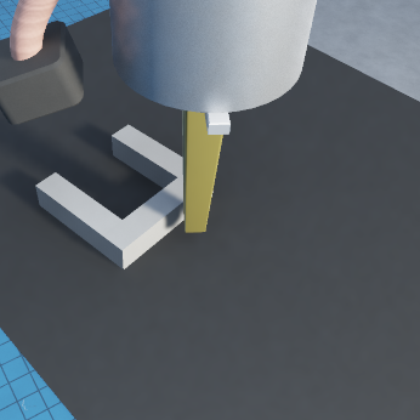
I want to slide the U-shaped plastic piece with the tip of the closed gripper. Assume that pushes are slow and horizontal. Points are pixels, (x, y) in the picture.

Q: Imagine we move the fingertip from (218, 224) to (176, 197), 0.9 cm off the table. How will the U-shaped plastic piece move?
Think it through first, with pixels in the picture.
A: In the picture, it goes mostly left.
The center of mass is at (134, 196).
The push's line passes above the center of mass.
Pushing left, above the center of mass, turns it counterclockwise.
Answer: It slides, and turns counterclockwise by about 10° (seen from above).
